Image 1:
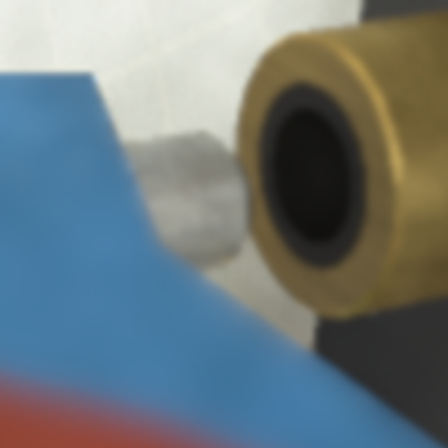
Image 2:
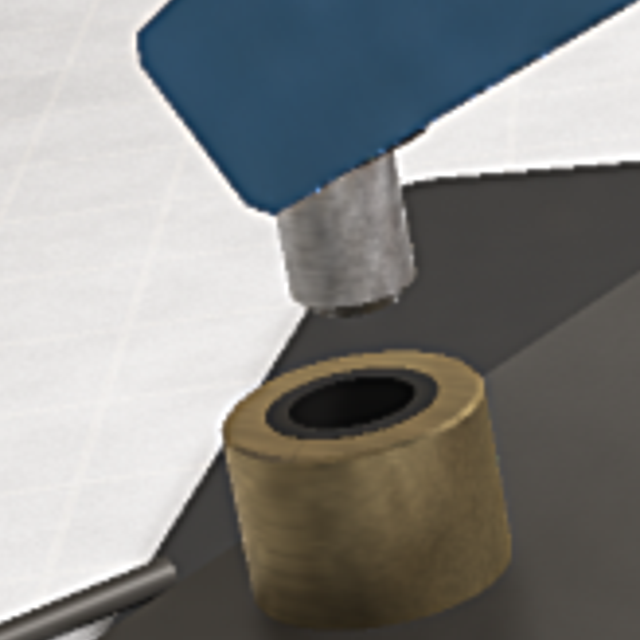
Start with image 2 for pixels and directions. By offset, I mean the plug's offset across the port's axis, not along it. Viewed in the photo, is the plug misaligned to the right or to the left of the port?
Right

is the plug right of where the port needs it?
yes

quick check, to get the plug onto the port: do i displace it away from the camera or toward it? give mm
away from the camera, 1 mm

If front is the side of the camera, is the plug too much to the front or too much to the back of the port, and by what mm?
Too much to the front, 1 mm.
